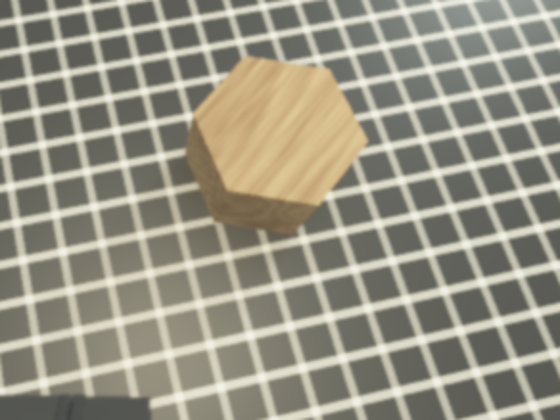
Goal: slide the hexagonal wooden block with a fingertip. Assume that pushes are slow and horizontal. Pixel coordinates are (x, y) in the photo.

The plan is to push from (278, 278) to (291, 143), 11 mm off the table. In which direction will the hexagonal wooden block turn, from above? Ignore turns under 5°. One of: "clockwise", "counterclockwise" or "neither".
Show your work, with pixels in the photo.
In the photo, it goes mostly up.
The center of mass is at (269, 148). Projected to the push's height, it's at (266, 154).
The push's line passes right of the center of mass.
Pushing up, right of the center of mass, turns it counterclockwise.
Answer: counterclockwise
